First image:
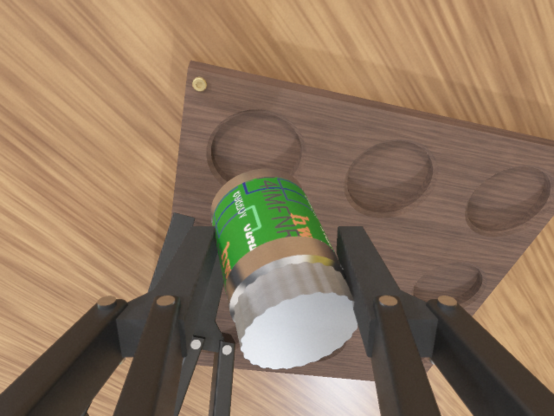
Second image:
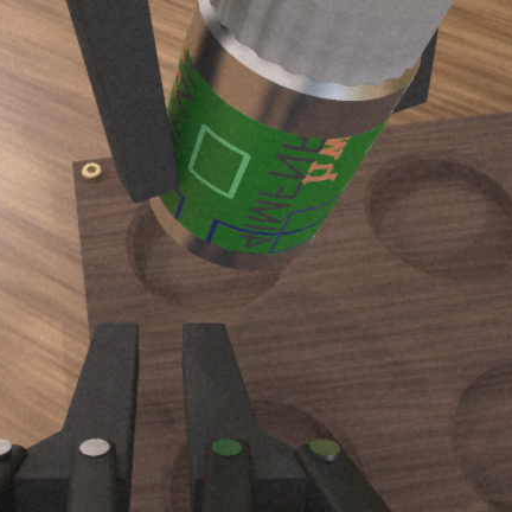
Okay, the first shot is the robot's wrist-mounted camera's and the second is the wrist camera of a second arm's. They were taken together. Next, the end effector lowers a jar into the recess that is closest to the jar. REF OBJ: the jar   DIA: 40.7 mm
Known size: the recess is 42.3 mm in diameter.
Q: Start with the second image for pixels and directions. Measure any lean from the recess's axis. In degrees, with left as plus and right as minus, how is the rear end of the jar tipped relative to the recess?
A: -11°
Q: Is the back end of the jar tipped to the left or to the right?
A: right
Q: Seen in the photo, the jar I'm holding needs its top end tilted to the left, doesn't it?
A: Yes
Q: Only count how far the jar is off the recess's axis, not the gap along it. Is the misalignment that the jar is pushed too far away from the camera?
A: No
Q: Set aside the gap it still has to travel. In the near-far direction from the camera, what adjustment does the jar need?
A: Move it farther from the camera.
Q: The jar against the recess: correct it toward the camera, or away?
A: away
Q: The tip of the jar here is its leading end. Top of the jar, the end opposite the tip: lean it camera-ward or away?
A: Camera-ward
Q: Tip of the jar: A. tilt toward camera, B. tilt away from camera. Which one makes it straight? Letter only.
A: B
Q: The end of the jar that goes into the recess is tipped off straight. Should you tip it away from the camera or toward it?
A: away
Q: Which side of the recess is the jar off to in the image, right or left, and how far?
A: Right, 4.3 mm
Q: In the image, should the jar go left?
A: Yes
